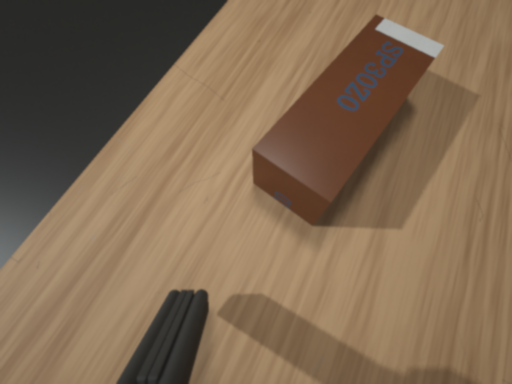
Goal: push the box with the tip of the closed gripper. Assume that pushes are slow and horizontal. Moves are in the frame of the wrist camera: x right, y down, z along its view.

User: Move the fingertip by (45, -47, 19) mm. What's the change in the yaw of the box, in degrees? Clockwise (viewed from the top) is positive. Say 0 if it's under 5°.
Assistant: 0
